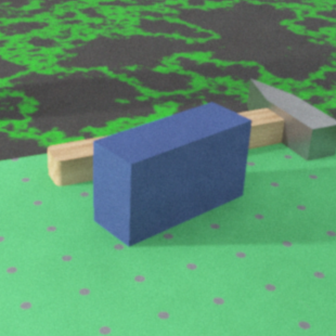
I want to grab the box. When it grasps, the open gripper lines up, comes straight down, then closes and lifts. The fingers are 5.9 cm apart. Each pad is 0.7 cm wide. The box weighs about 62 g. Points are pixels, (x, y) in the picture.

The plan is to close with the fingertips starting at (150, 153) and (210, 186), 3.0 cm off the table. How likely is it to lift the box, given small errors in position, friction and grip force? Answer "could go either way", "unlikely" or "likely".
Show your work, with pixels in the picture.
Way in: clear.
The fingers overlap it by 3.0 cm from their tips.
Width at the pads: 3.8 cm
Once gripped, the pads press on it head-on.
Weight: about 62 g
Center of mass: (173, 170), 0.4 cm horizontally from the middle of where it's gripped
The pads can hold that.
Answer: likely
